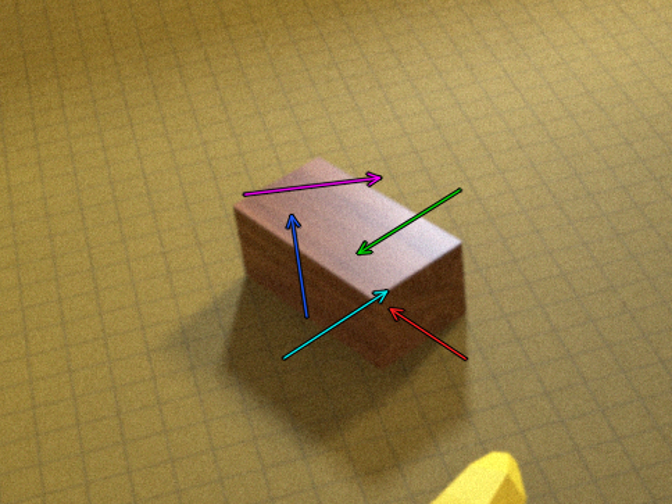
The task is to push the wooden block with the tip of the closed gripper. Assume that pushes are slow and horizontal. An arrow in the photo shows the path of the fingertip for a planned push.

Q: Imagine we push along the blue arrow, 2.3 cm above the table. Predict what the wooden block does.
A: It slides, and turns clockwise by about 25° (seen from above).
